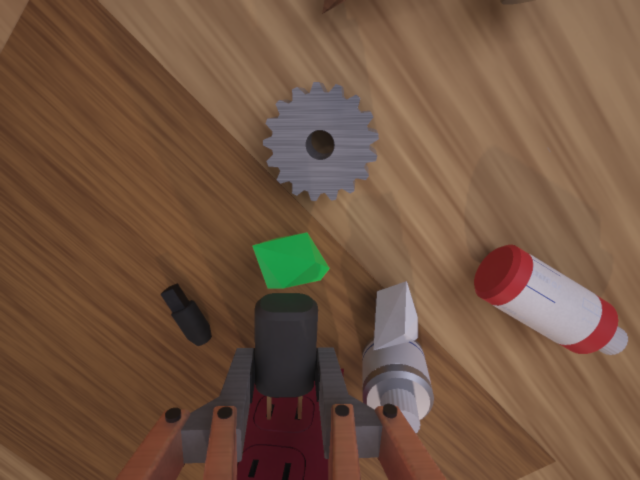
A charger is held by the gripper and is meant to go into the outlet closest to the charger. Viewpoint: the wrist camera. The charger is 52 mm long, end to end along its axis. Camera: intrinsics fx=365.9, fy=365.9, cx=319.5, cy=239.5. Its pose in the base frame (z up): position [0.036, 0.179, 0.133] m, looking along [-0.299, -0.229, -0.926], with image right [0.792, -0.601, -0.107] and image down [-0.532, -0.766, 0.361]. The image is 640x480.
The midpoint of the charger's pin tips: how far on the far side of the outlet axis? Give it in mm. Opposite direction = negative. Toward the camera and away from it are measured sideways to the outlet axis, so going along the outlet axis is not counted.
-7.5
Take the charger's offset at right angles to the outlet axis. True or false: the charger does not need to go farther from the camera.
False
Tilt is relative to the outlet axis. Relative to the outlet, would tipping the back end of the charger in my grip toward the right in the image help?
No
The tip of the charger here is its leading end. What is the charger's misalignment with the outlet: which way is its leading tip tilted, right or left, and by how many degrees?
Left, 3 degrees
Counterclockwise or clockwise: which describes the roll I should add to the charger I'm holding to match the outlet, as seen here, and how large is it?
Clockwise, 10°.
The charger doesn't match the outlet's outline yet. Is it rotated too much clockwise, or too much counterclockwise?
It's rotated too much counterclockwise.
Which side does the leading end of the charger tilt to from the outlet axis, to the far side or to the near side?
Near side
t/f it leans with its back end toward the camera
false
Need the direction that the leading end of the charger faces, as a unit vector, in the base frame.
[-0.63, -0.77, 0.07]
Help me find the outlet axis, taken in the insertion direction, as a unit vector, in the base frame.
[-0.61, -0.79, 0.00]
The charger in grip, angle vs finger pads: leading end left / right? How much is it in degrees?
0 degrees
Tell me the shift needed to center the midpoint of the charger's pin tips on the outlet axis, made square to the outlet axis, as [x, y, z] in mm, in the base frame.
[-1.3, 1.0, -7.3]
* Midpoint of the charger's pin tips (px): (284, 414)
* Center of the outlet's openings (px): (284, 411)
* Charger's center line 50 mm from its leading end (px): (286, 308)
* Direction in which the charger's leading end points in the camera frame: [-0.05, 0.95, 0.30]
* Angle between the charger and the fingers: 90 degrees
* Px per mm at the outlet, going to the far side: 1.8
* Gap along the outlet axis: 6.5 mm
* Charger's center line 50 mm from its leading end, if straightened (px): (280, 312)
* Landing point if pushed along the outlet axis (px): (284, 425)
